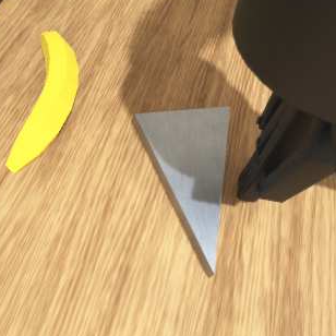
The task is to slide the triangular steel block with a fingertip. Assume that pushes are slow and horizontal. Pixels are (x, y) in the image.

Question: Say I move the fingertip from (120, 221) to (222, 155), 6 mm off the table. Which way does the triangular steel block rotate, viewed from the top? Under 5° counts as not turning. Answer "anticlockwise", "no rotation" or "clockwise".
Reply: anticlockwise
